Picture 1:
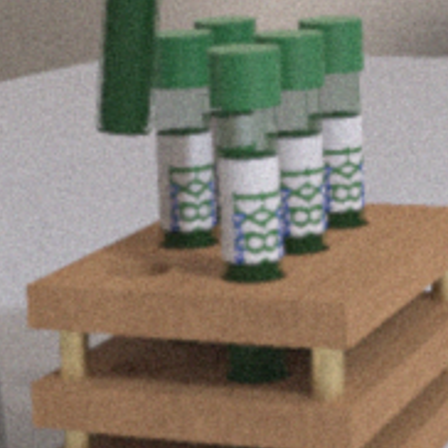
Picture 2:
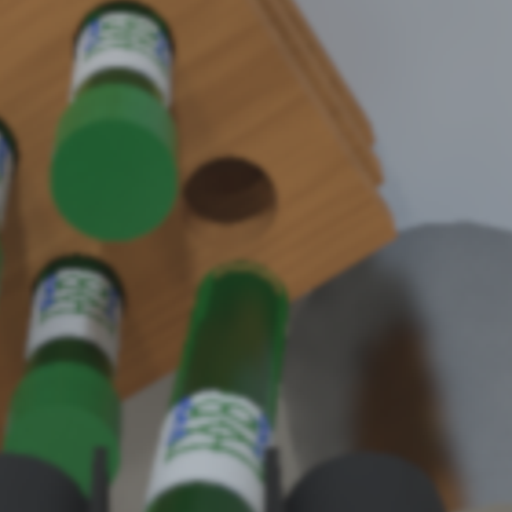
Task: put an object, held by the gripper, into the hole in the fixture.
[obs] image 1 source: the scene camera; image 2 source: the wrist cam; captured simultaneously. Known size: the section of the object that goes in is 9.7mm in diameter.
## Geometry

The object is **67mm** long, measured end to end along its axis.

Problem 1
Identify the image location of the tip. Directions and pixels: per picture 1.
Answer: [123, 131]

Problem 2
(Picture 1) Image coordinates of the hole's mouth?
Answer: [138, 270]

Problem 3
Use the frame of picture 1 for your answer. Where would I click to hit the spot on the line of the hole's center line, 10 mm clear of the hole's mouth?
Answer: [135, 210]

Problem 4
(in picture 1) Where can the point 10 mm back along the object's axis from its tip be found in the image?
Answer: [127, 71]

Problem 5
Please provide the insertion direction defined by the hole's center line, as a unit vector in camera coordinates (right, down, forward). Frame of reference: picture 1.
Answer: [0.05, 1.00, 0.05]

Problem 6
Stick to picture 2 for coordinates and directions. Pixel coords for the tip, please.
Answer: [242, 302]

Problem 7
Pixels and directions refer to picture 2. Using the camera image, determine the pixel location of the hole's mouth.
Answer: [228, 203]

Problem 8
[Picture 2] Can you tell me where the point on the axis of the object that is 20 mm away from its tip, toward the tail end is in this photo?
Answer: [227, 383]

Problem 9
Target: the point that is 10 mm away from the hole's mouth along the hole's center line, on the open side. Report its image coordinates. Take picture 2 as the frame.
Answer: [230, 239]

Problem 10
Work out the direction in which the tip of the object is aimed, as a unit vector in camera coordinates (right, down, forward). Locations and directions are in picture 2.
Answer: [0.09, -0.52, 0.85]

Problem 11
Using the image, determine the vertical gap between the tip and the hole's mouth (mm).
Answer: 23.1

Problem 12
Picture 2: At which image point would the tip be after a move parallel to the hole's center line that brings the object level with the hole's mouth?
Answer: [237, 213]

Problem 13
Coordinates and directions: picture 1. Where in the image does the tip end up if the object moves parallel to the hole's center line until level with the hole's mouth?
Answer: [130, 269]

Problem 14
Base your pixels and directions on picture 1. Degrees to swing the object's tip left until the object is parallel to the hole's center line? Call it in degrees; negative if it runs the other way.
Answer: -6

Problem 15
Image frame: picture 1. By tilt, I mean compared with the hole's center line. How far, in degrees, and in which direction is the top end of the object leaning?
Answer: 6° to the right

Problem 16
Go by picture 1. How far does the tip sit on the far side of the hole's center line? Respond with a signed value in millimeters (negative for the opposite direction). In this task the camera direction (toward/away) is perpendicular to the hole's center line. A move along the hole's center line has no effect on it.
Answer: 0.6

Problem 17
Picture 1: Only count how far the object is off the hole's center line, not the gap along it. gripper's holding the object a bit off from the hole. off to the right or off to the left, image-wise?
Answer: to the left

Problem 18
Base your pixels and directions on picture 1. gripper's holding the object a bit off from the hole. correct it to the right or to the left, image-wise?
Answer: to the right
